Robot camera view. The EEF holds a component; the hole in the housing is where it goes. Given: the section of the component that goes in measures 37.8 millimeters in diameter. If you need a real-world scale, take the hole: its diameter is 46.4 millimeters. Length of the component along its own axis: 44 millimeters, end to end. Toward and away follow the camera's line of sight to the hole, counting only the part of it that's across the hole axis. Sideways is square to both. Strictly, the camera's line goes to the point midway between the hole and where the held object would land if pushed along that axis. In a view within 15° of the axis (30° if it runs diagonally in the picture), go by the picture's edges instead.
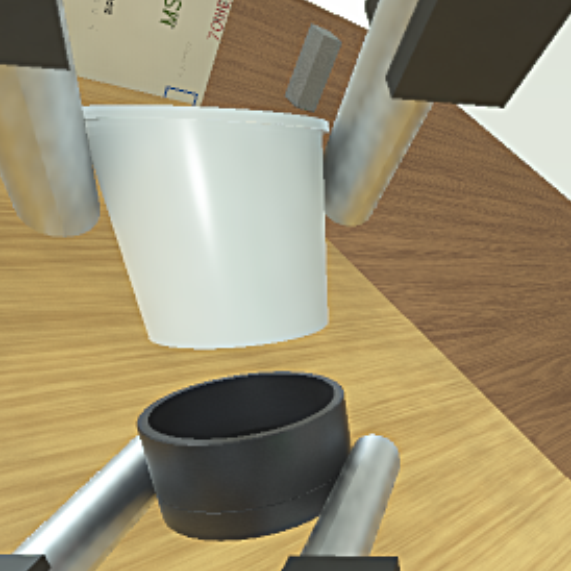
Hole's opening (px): (246, 402)
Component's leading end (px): (243, 327)
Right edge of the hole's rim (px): (333, 388)
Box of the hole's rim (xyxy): [148, 373, 334, 439]
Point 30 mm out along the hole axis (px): (223, 293)
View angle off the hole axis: 70 degrees
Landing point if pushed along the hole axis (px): (262, 425)
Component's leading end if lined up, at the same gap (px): (227, 311)
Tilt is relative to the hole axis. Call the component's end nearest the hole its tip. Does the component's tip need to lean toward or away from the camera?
It needs to lean away from the camera.
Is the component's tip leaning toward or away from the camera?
It's leaning toward the camera.
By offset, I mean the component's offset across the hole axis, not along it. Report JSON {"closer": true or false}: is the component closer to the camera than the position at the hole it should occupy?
{"closer": true}
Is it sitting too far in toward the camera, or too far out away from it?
Too far in toward the camera
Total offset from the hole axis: 19 mm
